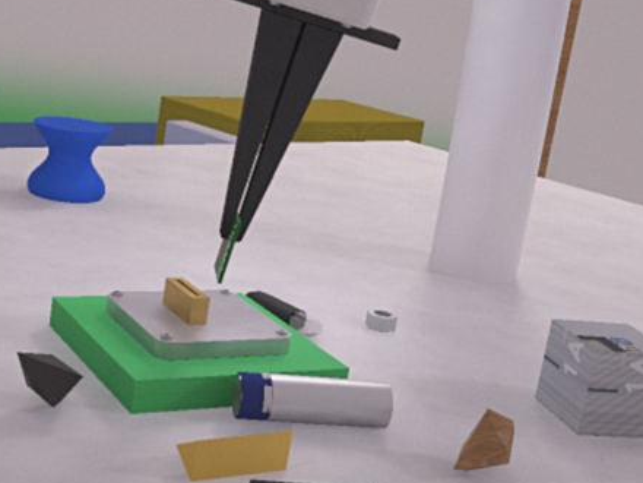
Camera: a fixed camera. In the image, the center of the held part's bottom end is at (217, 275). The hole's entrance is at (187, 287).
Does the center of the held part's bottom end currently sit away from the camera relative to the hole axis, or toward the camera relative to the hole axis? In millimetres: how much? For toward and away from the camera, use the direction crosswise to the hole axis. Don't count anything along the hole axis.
Can't tell exactly from this view: probably between 3.0 mm toward and 7.0 mm away. A closer look or another angle would help.
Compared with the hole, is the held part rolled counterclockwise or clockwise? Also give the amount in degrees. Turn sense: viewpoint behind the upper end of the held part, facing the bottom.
Clockwise, 22°
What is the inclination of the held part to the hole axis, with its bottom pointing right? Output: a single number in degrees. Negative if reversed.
-10
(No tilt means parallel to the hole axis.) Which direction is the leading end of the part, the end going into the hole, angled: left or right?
left
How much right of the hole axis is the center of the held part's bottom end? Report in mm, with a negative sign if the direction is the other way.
13.7
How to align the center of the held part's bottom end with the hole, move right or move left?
Left
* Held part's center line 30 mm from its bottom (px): (236, 219)
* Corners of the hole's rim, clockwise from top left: (175, 279), (179, 279), (200, 295), (196, 295)
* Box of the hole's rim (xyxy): [175, 279, 200, 295]
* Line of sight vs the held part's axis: 71°
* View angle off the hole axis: 73°
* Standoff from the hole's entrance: 7.9 mm
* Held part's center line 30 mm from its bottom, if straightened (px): (226, 216)
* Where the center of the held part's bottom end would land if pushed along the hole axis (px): (215, 290)
